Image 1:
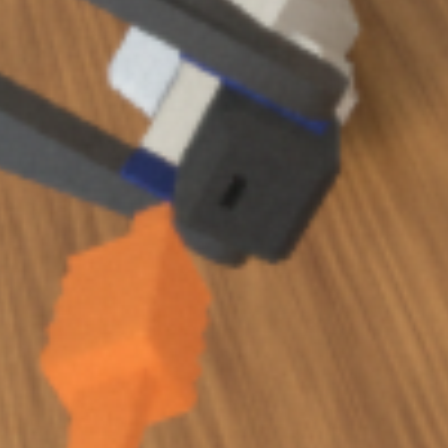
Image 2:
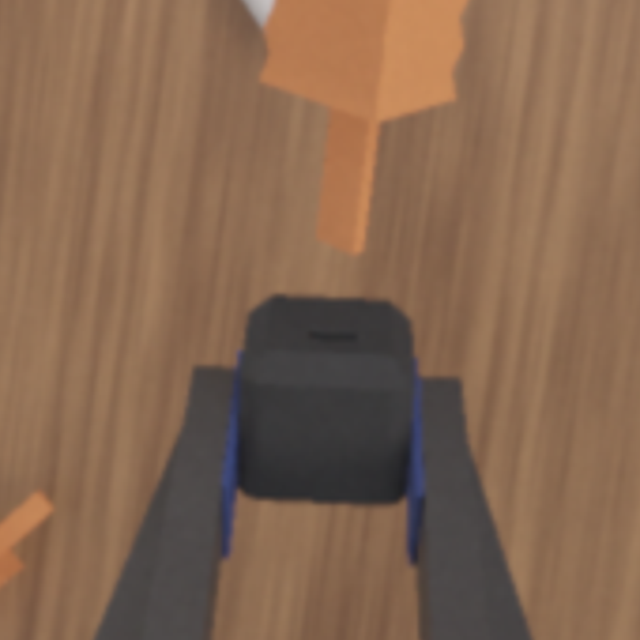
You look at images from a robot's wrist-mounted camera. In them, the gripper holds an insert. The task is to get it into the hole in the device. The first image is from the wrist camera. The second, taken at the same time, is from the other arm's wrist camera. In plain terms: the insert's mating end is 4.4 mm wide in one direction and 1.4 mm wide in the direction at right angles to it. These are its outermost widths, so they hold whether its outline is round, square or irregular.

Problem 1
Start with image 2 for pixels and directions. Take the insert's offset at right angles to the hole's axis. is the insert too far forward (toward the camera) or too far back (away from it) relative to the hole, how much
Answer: too far forward, 9.7 mm

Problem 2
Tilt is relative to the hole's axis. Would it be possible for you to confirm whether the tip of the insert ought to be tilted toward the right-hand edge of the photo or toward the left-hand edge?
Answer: It ought to be tilted toward the right-hand edge.

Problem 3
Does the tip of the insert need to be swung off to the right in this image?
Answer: Yes.

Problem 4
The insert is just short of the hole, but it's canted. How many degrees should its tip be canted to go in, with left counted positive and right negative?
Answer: -3°

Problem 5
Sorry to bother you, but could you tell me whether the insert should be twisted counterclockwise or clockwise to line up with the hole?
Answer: Counterclockwise

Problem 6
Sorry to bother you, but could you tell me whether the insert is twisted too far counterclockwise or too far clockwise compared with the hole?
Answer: Clockwise

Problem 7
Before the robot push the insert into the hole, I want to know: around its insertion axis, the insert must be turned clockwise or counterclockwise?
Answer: Counterclockwise
